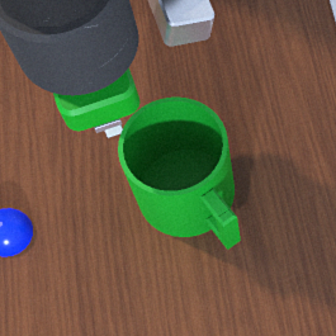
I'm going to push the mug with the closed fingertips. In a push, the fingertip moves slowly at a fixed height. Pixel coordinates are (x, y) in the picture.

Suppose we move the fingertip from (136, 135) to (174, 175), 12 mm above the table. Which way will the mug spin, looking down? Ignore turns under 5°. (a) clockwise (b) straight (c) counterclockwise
b
